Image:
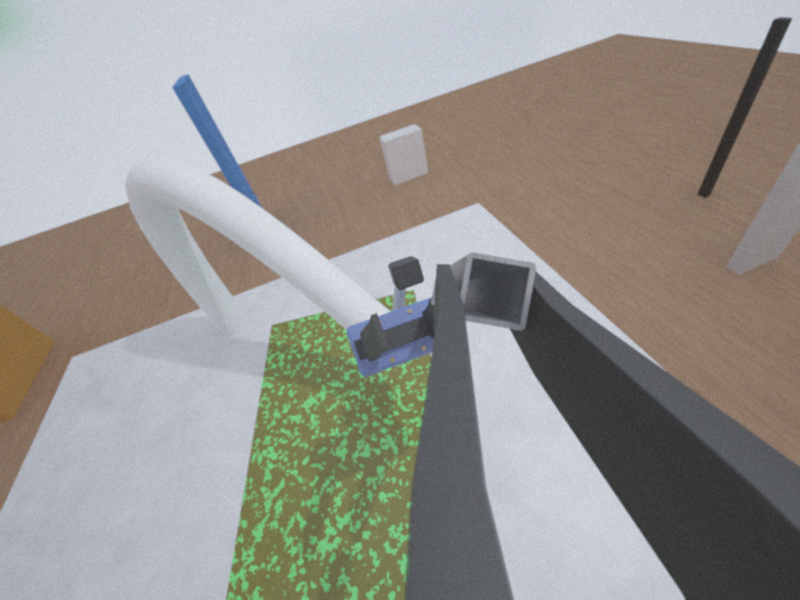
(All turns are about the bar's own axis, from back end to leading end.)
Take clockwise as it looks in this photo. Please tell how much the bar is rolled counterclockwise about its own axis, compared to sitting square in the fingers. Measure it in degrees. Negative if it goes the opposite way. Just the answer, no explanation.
-10

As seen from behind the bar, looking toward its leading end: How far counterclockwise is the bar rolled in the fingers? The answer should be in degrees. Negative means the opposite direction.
-10

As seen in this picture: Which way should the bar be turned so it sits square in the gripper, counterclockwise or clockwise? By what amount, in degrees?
10° counterclockwise

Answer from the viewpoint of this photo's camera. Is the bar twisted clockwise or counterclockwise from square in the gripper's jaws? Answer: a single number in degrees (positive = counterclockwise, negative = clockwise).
-10
